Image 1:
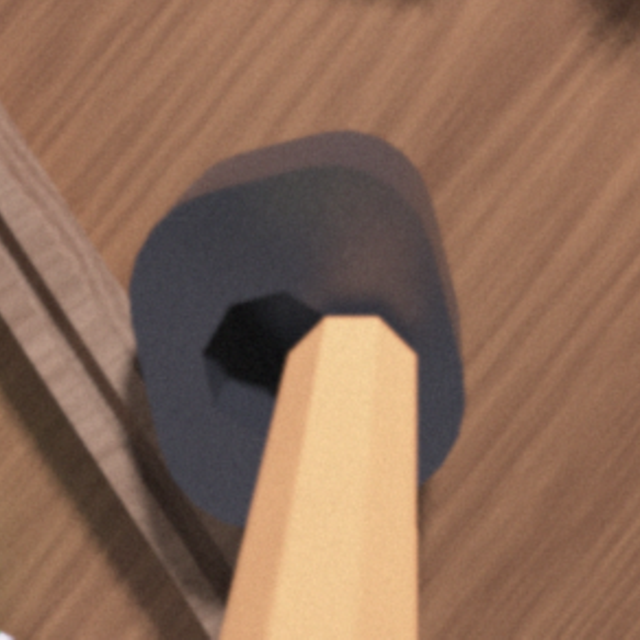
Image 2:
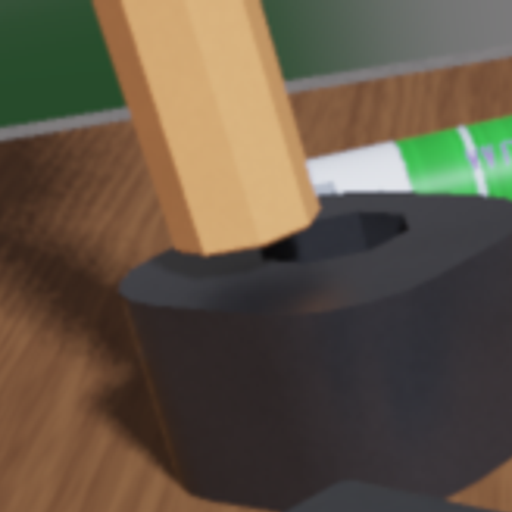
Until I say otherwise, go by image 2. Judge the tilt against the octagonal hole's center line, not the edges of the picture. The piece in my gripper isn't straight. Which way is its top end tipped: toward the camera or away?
Away from the camera.

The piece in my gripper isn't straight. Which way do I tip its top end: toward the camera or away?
Toward the camera.

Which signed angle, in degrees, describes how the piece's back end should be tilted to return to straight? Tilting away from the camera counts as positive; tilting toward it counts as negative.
-2.1°

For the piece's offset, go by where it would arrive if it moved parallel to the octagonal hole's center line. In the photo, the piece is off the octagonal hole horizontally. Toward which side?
The left side

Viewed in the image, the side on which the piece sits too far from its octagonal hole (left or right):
Left

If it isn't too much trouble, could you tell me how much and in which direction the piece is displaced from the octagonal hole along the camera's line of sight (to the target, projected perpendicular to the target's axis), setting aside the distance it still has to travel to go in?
4.1 mm toward the camera

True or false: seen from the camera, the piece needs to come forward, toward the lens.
False

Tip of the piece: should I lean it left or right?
Left.

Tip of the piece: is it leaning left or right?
Right.

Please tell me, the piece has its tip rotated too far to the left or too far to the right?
Too far to the right.
